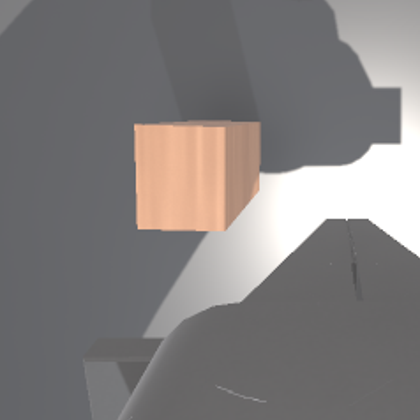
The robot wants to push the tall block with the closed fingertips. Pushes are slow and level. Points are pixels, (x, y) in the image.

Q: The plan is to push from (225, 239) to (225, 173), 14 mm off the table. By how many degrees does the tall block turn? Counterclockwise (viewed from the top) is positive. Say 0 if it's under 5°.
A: 0
